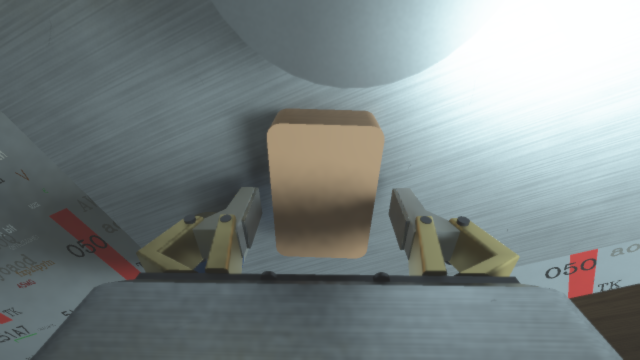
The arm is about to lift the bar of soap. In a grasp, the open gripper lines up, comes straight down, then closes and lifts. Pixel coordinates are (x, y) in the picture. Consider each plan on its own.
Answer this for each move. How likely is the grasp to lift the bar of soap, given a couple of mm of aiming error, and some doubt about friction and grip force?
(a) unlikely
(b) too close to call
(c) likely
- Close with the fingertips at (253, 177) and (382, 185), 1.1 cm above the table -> c
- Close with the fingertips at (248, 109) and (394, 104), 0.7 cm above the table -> b
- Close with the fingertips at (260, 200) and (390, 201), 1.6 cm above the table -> c
